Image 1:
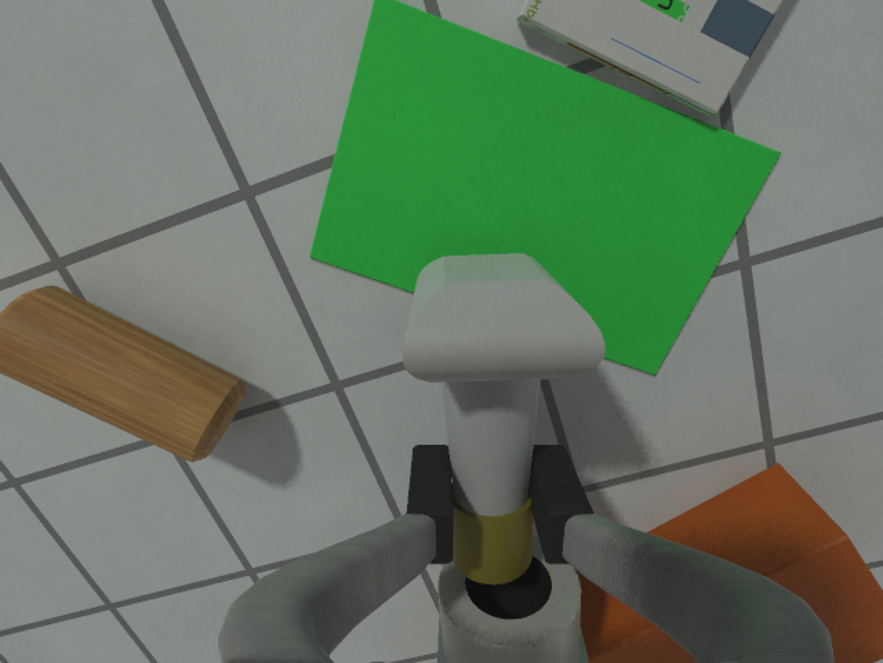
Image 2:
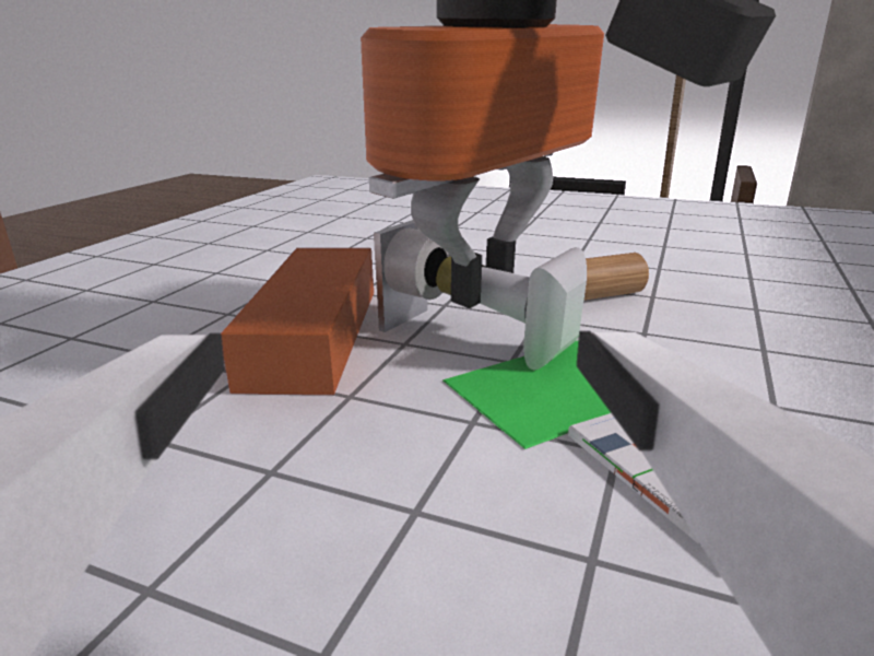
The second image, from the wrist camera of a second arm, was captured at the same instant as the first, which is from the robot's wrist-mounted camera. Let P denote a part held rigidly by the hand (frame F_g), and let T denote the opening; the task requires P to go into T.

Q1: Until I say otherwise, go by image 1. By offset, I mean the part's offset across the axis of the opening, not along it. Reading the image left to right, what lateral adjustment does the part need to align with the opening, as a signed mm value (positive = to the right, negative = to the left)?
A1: +4 mm

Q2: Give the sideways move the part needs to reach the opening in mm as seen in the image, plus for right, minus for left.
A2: +4 mm

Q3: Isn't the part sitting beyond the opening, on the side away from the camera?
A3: Yes

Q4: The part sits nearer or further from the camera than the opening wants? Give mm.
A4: Further, 3 mm.

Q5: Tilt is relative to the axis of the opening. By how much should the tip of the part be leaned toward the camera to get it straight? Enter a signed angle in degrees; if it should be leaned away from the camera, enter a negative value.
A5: -3°

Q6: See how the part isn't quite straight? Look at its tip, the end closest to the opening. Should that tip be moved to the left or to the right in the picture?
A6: Right

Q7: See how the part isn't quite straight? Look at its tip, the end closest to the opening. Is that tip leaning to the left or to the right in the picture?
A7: Left

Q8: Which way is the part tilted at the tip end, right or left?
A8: Left
